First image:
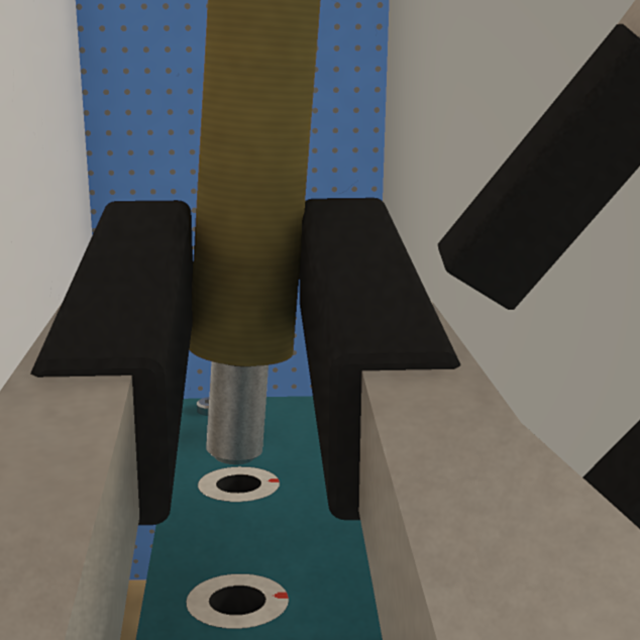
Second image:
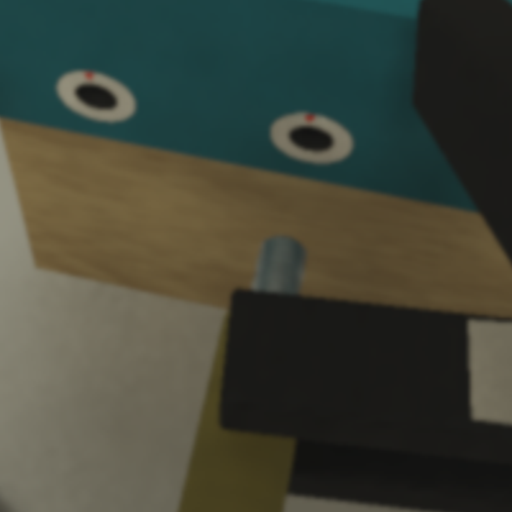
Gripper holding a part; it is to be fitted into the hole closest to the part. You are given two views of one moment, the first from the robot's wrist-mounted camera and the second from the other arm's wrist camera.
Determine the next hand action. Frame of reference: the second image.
Tilt the part's back end 5 deg away from the camera, pivoting on its tip. Move the part 0.5 mm right. Then push it straight in.
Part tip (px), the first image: (233, 456)
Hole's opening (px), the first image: (237, 600)
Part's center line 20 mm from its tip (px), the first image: (247, 258)
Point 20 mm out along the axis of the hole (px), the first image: (233, 412)
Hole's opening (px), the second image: (311, 138)
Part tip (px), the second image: (285, 245)
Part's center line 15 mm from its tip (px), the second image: (261, 361)
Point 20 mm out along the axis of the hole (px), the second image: (282, 282)
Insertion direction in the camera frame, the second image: [0.22, -0.77, 0.60]
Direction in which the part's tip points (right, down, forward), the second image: [0.22, -0.72, 0.66]
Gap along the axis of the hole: 15.2 mm
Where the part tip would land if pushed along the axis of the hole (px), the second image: (307, 138)
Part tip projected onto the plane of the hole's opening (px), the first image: (236, 597)
